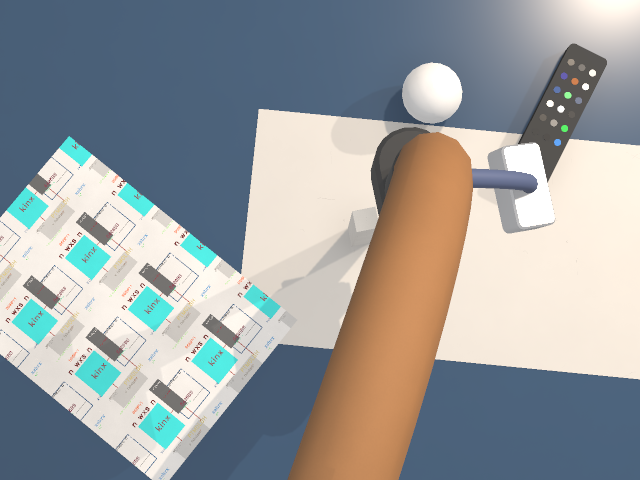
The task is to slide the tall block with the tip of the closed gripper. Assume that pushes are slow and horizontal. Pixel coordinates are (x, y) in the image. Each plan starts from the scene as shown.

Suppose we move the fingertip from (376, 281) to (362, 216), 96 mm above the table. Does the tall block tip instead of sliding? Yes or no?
Yes

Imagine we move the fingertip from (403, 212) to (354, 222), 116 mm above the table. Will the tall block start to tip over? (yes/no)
yes
